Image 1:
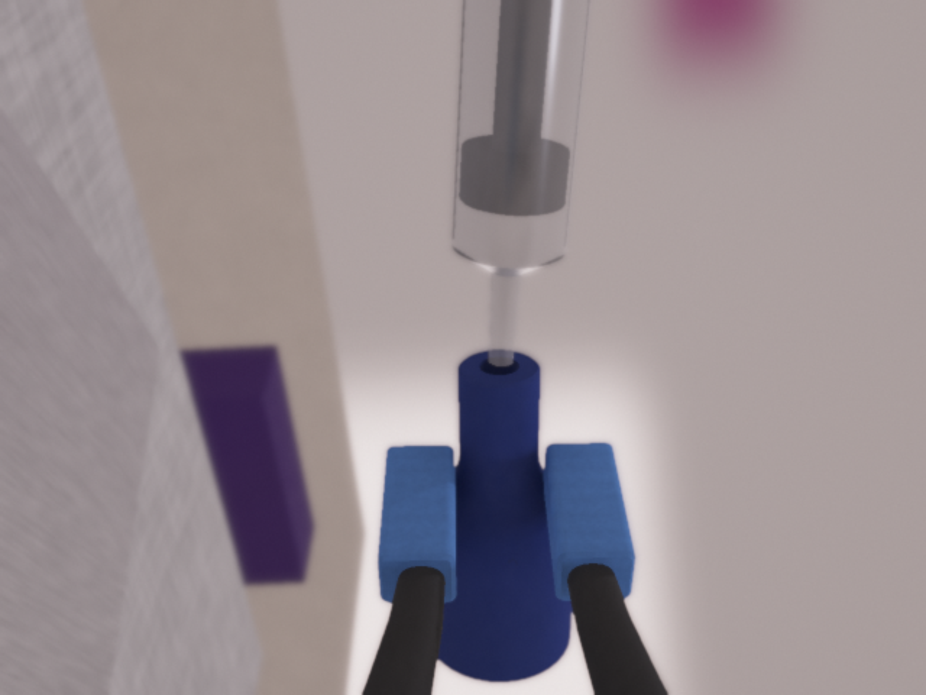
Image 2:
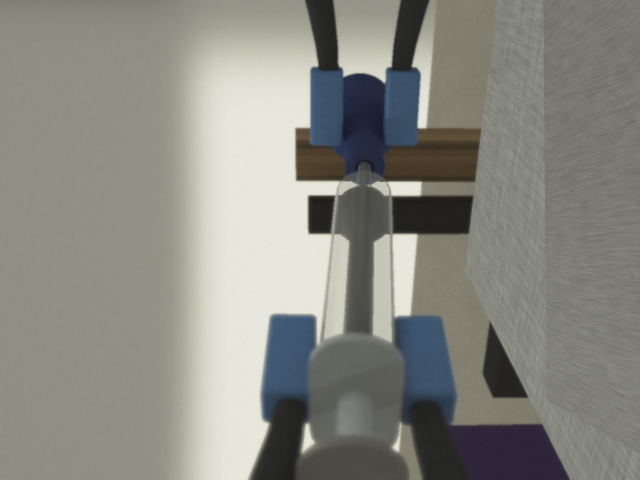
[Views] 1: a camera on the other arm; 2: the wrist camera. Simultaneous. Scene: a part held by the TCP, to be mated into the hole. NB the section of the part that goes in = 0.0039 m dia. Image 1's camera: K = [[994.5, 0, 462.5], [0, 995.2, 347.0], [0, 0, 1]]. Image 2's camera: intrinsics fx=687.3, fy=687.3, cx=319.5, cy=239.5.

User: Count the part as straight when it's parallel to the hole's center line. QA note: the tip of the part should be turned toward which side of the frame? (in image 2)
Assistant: Left

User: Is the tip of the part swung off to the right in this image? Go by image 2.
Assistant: Yes.

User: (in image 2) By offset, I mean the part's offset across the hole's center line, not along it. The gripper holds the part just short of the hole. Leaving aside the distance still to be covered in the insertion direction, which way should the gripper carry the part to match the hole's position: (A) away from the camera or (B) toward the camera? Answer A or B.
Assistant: A

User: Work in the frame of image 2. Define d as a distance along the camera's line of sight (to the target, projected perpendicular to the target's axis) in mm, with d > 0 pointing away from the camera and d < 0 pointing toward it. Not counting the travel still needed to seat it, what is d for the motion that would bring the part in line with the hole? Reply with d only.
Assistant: 1.1

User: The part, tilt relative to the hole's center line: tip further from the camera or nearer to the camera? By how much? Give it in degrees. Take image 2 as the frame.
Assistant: Further, 1 deg

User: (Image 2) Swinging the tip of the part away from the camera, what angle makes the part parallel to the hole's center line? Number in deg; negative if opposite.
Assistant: -1
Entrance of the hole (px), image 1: (499, 365)
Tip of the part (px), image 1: (500, 360)
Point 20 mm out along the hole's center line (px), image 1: (499, 212)
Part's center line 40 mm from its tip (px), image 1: (524, 24)
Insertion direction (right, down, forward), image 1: [0.01, 0.90, 0.43]
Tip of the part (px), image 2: (364, 167)
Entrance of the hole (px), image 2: (364, 168)
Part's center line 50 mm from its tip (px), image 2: (360, 283)
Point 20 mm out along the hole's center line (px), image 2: (368, 208)
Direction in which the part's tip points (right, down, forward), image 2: [0.07, -0.55, 0.83]
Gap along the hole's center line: 0.0013 m
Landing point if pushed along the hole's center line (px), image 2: (364, 165)
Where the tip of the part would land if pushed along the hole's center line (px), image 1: (500, 369)

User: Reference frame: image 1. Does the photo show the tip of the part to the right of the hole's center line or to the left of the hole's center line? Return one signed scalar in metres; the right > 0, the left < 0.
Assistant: +0.0002
